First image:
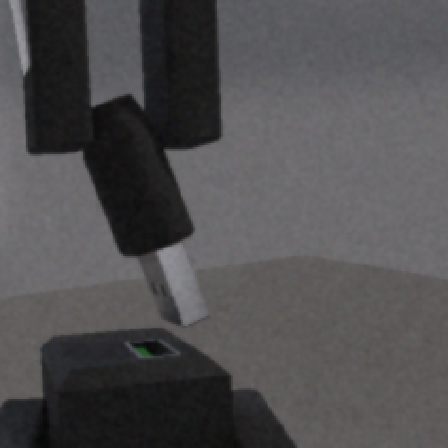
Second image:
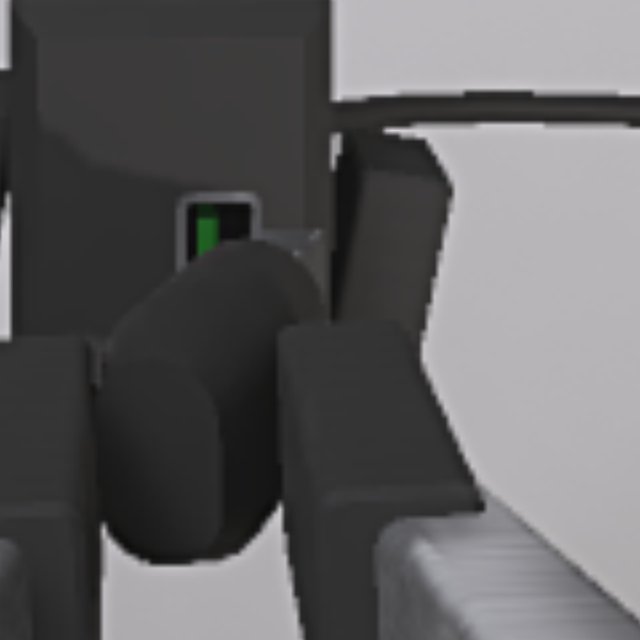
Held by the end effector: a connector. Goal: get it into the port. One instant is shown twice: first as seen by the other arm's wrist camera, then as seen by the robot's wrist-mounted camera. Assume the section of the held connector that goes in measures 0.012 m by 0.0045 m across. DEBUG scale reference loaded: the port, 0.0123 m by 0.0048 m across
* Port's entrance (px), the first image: (150, 348)
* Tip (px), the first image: (185, 318)
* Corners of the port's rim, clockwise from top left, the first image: (127, 342), (156, 340), (176, 354), (144, 357)
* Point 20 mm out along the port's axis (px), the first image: (144, 217)
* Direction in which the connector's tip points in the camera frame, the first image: [0.36, 0.92, 0.12]
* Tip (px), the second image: (296, 311)
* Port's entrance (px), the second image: (219, 283)
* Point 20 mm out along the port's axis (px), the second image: (233, 368)
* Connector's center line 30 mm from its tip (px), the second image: (176, 441)
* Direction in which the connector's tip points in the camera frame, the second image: [0.31, -0.10, 0.94]
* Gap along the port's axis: 4.3 mm
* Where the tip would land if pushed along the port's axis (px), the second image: (291, 294)
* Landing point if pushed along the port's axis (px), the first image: (186, 346)

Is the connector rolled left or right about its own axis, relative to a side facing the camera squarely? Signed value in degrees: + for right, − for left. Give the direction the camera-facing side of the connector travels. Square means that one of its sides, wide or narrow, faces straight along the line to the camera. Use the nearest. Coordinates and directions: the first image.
14

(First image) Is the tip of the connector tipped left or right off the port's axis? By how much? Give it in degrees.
Right, 18°

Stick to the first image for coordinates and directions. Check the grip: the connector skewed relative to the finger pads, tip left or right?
Right

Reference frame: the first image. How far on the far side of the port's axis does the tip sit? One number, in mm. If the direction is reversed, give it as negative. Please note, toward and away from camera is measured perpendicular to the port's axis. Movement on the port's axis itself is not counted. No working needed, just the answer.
0.4

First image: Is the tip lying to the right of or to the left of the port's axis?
Right

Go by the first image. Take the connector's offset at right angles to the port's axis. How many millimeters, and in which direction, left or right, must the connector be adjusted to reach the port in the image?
5.4 mm, left

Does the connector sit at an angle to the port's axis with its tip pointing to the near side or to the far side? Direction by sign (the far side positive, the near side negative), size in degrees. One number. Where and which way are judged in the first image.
3

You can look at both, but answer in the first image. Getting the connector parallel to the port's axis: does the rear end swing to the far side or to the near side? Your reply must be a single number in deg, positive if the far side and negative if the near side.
3
